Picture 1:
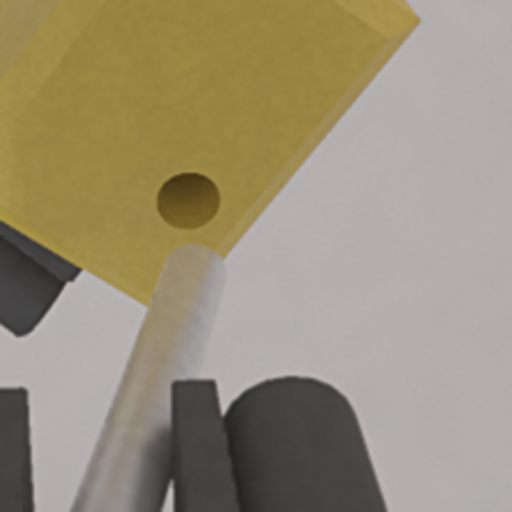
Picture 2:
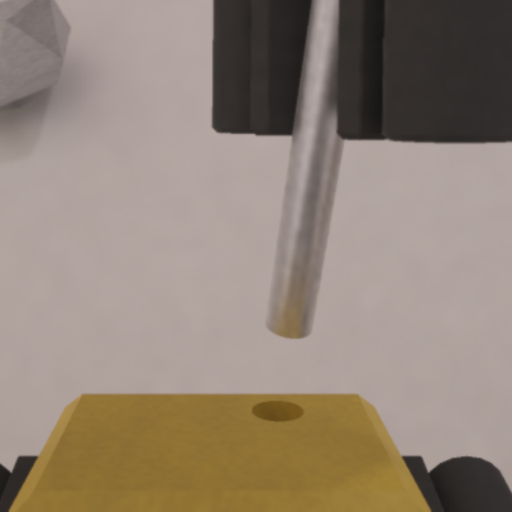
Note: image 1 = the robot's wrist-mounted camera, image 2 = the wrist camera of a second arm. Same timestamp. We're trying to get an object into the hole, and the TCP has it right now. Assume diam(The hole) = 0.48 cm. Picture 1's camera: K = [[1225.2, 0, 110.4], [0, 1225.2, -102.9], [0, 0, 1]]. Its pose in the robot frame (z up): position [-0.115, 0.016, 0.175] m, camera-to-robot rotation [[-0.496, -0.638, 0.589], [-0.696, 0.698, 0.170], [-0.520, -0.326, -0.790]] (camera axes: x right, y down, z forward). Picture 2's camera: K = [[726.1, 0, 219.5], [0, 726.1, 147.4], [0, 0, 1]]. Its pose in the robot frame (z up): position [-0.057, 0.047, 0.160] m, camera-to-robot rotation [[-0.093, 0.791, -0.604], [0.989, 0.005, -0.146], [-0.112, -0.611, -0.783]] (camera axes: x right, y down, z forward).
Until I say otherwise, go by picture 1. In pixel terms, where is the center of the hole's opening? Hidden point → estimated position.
(188, 201)
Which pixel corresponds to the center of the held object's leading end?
(195, 273)
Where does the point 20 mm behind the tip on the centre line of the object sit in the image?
(132, 462)
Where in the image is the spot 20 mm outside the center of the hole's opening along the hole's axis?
(225, 378)
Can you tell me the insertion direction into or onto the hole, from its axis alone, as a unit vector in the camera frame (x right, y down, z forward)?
[-0.05, -0.28, 0.96]
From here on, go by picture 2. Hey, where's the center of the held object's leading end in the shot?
(288, 325)
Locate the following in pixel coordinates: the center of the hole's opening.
(277, 410)
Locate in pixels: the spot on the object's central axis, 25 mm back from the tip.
(331, 56)
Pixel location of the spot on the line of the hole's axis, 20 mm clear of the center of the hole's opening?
(278, 193)
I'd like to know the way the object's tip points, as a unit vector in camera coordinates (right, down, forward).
[-0.11, 0.95, 0.30]
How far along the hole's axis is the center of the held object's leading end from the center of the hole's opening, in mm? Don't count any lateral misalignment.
7.8 mm
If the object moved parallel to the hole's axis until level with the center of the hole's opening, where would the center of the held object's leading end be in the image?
(288, 409)
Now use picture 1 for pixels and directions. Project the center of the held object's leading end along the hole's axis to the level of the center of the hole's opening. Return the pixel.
(183, 213)
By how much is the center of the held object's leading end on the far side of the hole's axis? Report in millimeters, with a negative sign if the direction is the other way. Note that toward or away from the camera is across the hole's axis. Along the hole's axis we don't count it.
0.9
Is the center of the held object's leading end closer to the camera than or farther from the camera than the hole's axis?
Farther
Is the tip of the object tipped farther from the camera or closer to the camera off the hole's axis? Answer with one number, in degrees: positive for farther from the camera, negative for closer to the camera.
7
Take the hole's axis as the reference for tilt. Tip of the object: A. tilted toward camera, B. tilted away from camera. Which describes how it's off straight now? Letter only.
B
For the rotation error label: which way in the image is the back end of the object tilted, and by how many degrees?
Left, 15°
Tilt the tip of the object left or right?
Left
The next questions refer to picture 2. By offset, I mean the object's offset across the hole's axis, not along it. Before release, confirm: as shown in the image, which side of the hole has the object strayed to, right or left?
Right
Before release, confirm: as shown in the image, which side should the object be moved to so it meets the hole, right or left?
Left
